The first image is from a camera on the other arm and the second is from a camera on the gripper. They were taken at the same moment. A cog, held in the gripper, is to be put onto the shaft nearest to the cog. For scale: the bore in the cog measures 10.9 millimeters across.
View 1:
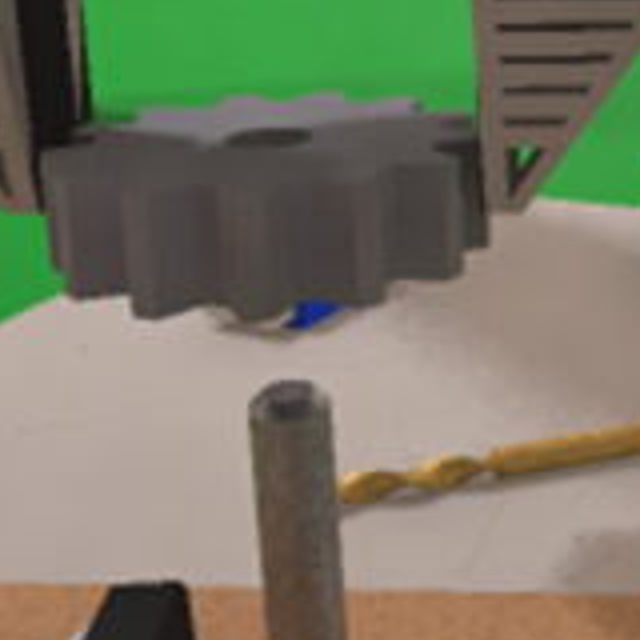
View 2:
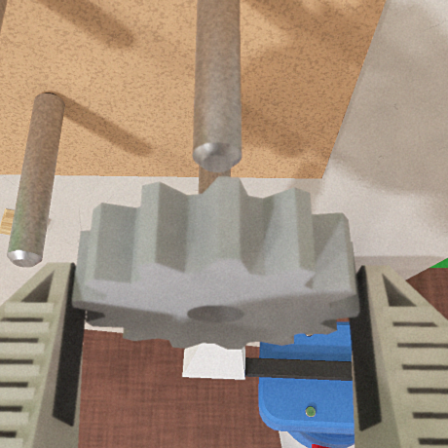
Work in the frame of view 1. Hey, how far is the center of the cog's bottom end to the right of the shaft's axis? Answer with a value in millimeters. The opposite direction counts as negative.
-0.1
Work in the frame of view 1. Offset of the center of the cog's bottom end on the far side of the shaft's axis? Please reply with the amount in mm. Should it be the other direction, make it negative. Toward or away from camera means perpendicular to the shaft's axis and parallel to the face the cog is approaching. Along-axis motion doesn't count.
0.0
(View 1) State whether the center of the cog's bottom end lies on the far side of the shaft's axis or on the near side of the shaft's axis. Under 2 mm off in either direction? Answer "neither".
neither
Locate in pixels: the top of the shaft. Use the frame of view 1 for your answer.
[288, 390]
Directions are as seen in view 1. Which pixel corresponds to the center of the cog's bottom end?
[276, 247]
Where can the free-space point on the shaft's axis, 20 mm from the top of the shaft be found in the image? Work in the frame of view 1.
[276, 241]
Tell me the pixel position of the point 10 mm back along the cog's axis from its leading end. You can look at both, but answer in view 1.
[271, 169]
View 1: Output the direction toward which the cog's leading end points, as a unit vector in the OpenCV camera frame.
[0.02, 0.97, 0.26]
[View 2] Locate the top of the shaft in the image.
[217, 164]
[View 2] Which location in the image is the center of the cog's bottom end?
[216, 246]
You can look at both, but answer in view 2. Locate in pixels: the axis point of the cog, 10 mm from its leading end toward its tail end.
[215, 294]
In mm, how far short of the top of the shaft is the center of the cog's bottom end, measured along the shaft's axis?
19.2 mm
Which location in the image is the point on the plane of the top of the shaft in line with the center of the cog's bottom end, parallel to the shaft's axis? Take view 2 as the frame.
[216, 164]
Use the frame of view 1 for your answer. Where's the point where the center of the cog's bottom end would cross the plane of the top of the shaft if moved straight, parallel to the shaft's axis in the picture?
[287, 390]
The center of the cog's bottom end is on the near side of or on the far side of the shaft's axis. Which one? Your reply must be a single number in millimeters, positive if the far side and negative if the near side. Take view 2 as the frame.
0.0
